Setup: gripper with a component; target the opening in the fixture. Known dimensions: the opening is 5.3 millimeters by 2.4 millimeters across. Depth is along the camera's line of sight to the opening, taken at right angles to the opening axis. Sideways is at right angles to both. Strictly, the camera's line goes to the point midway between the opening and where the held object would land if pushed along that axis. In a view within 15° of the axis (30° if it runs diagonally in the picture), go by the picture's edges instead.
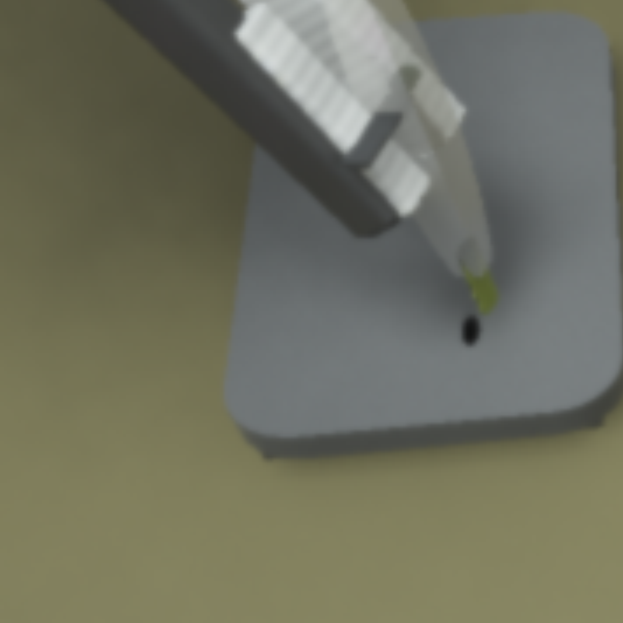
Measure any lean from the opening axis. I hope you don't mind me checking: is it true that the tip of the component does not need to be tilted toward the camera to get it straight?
Yes
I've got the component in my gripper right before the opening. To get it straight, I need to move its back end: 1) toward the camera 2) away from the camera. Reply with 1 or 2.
1
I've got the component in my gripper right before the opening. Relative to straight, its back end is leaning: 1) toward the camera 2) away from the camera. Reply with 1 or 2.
2
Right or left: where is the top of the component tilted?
left
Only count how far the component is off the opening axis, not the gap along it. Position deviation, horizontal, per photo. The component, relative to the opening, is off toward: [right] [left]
Right
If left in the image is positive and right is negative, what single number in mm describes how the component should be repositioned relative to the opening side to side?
+3 mm
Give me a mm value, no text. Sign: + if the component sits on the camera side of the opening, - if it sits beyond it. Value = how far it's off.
-3
